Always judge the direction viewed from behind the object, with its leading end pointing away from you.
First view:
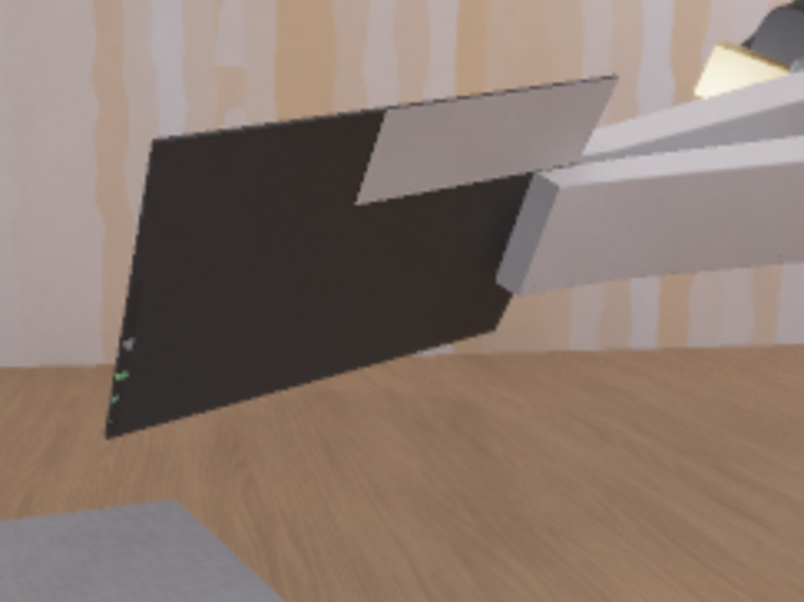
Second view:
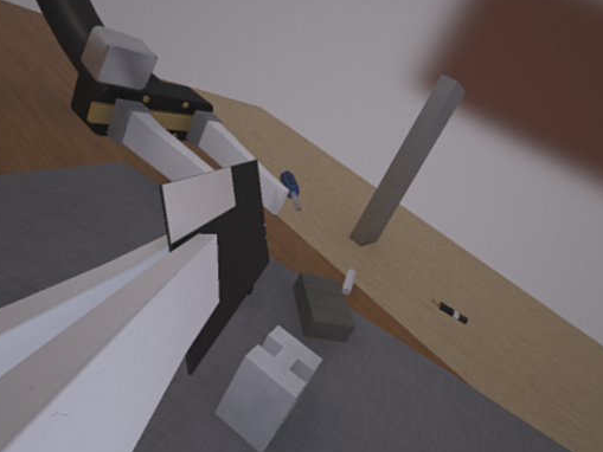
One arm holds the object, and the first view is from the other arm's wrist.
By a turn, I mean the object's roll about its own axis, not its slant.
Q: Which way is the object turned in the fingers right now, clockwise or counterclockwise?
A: counterclockwise
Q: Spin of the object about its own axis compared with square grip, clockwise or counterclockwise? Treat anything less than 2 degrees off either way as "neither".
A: counterclockwise
